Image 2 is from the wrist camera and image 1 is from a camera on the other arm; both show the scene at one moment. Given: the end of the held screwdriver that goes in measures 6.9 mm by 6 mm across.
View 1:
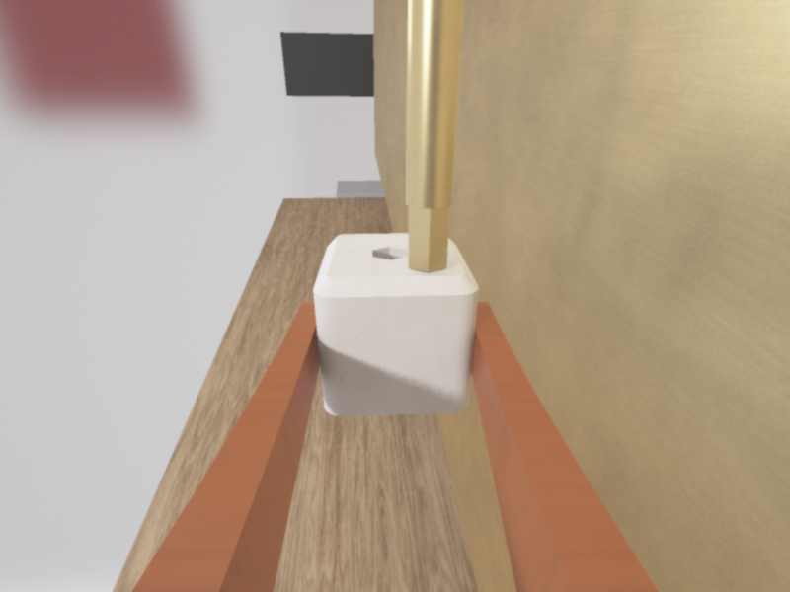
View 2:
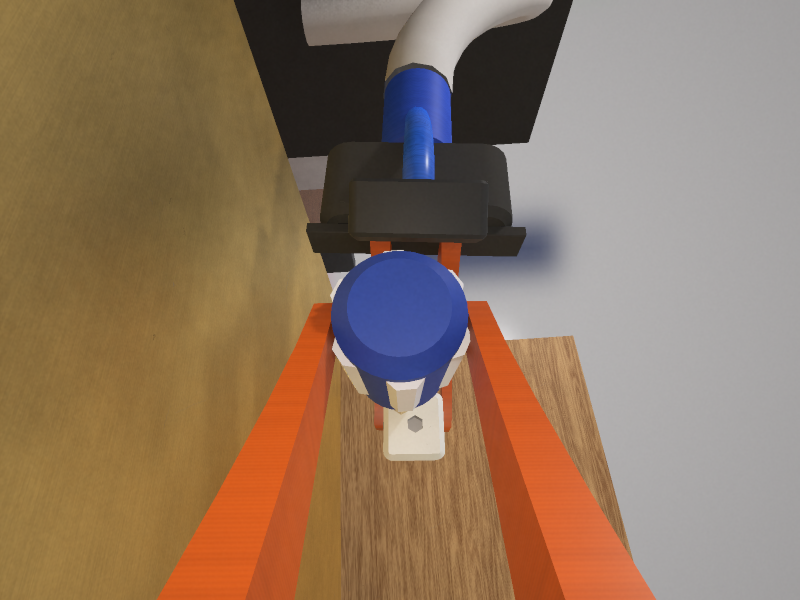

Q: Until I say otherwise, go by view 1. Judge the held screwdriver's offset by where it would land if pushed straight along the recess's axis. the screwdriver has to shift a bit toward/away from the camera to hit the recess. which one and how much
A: away, 7 mm
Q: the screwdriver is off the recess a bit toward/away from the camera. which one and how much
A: toward, 7 mm
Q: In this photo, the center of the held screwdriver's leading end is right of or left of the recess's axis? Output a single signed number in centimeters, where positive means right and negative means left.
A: 0.6
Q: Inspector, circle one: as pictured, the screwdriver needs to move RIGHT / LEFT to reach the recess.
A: Left
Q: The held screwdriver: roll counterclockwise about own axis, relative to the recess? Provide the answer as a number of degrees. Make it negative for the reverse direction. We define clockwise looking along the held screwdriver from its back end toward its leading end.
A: -3
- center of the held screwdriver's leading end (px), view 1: [426, 266]
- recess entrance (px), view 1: [390, 253]
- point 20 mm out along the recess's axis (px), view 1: [389, 129]
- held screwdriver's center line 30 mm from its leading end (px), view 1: [433, 48]
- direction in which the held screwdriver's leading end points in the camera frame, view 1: [0.00, 0.91, 0.42]
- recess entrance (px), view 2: [415, 423]
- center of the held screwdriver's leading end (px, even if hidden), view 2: [401, 406]
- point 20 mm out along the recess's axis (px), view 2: [416, 418]
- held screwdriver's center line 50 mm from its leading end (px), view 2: [401, 385]
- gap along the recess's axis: 0.0 cm
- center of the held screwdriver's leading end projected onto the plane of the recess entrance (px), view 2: [401, 406]
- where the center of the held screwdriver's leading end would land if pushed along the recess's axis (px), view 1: [426, 267]
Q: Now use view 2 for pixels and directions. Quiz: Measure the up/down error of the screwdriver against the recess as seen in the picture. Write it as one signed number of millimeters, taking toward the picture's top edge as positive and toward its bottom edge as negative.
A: +7 mm
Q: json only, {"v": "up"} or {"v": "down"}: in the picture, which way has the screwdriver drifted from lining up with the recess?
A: {"v": "up"}
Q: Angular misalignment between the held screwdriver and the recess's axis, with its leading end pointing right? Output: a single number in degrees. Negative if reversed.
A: 0
